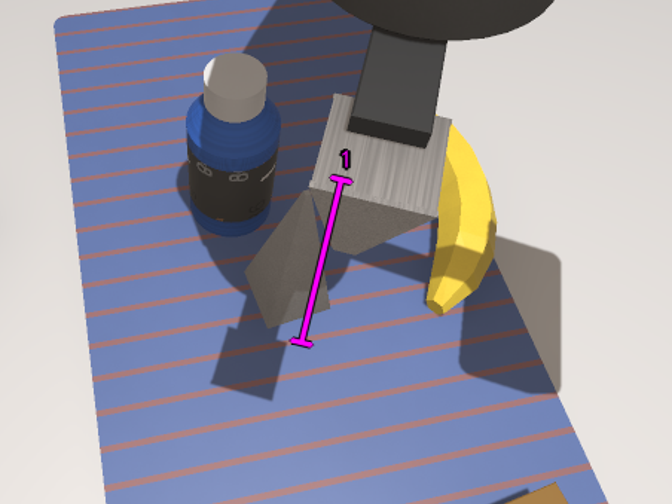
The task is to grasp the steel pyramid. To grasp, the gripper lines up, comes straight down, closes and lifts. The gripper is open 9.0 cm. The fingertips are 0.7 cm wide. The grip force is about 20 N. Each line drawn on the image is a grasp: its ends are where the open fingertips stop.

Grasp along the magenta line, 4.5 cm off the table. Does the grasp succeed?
No.
